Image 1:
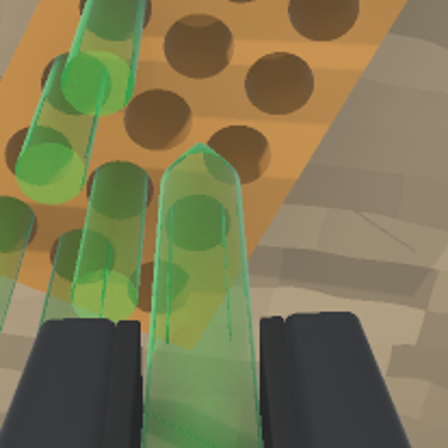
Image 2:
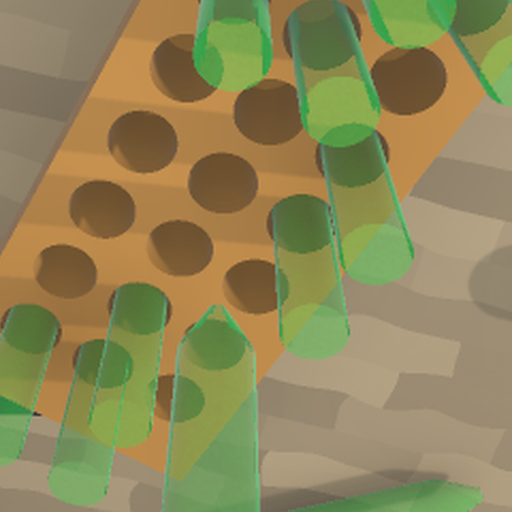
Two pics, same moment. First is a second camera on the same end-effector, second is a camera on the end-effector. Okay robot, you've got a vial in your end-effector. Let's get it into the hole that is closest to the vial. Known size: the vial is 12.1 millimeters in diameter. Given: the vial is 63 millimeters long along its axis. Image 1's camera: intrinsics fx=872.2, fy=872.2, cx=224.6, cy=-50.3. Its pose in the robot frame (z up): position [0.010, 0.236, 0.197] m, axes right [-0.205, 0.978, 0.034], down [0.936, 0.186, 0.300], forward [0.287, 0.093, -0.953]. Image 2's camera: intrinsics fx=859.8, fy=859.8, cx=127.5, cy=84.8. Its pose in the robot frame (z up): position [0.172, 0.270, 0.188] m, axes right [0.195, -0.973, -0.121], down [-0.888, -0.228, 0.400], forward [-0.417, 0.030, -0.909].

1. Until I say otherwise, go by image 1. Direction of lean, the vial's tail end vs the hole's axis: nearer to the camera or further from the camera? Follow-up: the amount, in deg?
0 deg

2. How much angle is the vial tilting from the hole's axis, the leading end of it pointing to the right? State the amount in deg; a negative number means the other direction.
0
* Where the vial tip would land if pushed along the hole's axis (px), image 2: (222, 184)
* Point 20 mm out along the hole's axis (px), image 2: (220, 237)
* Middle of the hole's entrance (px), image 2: (222, 183)
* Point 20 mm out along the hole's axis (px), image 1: (199, 90)
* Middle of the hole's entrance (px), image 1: (199, 46)
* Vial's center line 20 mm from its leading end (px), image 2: (214, 400)
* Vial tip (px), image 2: (217, 311)
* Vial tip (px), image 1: (200, 151)
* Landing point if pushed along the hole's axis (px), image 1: (199, 46)
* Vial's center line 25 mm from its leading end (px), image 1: (200, 247)
